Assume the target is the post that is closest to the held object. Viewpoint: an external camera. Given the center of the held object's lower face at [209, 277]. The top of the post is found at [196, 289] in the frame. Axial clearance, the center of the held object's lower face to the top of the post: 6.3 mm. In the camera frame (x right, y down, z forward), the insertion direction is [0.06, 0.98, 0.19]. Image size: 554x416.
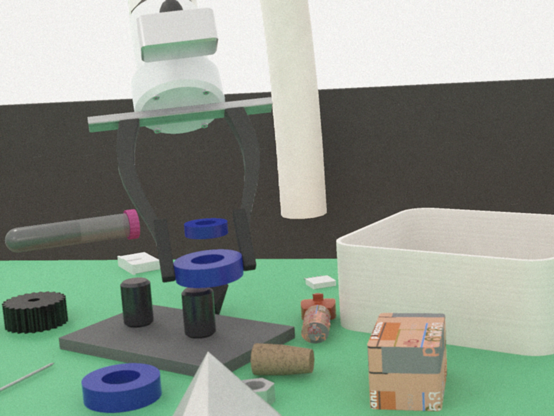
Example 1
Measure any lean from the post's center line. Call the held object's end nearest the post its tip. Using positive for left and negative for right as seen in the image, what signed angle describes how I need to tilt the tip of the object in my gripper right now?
2.3°
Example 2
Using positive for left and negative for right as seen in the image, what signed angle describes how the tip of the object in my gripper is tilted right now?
-2.3°
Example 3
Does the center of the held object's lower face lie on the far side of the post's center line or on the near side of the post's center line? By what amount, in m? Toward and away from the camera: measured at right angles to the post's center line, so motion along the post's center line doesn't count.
Unclear from this view: probably between 0.0040 m to the near side and 0.0070 m to the far side. A closer look or another angle would help.
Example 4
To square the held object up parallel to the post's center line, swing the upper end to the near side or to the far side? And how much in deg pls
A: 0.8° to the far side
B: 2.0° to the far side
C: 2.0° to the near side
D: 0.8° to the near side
B
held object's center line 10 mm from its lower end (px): [208, 262]
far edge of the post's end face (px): [196, 285]
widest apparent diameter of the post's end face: 26 px
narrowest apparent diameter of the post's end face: 7 px
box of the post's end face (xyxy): [184, 285, 209, 292]
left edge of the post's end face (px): [184, 290]
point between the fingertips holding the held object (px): [209, 273]
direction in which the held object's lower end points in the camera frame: [0.10, 0.97, 0.22]
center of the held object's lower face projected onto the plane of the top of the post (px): [210, 286]
